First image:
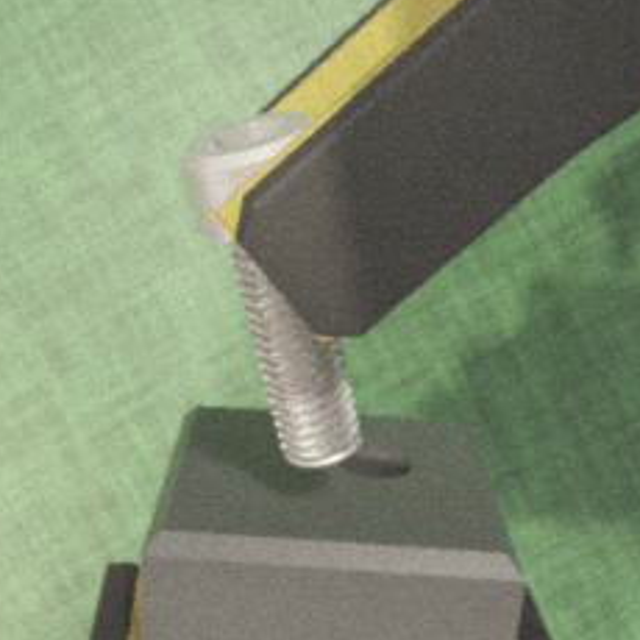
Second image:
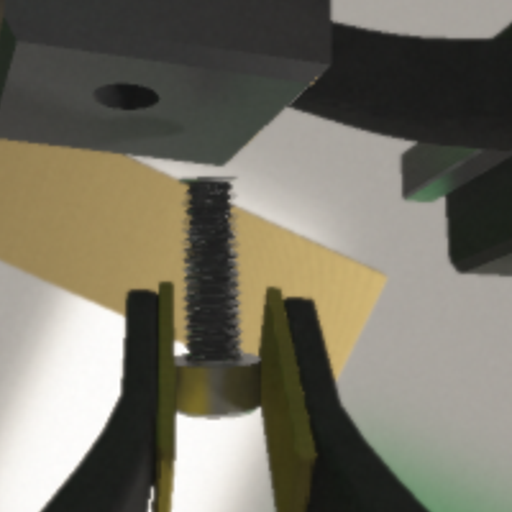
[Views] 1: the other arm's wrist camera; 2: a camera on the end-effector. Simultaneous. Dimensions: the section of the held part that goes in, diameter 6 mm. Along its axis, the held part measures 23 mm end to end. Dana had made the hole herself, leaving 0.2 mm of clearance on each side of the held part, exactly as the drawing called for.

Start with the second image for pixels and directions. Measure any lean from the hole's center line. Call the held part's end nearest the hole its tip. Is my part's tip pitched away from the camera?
No.

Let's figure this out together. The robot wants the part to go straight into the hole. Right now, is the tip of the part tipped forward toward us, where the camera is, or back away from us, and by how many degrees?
Forward toward us, 17.5 degrees.

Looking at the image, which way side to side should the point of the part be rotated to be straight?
Right

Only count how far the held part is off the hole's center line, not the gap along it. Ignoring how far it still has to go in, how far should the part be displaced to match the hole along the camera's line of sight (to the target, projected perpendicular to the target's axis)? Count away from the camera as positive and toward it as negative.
-7.1 mm

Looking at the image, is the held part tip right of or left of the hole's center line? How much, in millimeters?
Right, 8.3 mm
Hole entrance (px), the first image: [374, 462]
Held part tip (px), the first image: [322, 446]
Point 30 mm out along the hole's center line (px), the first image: [414, 79]
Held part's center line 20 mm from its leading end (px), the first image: [258, 183]
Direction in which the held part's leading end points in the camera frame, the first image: [0.25, 0.81, 0.53]
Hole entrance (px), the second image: [125, 97]
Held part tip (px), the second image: [208, 177]
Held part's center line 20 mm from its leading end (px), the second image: [214, 377]
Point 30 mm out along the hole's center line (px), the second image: [107, 422]
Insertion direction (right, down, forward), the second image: [0.05, -0.97, 0.25]
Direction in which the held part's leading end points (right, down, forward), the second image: [-0.03, -1.00, -0.05]
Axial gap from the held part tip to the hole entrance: 5.2 mm
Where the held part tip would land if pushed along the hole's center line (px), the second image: [210, 127]
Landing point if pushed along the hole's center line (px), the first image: [317, 510]
